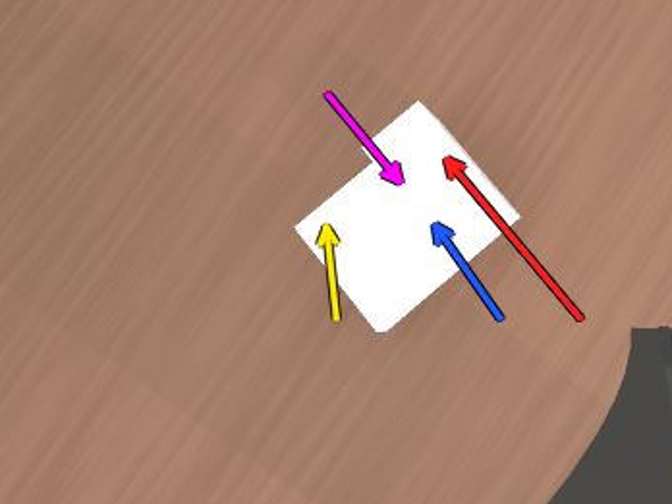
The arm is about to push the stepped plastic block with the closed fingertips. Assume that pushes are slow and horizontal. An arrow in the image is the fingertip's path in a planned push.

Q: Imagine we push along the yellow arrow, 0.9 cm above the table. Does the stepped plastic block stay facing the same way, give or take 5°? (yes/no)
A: no

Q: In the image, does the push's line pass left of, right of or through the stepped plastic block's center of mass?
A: Left of it

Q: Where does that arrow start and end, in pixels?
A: From [336, 318] to [326, 227]
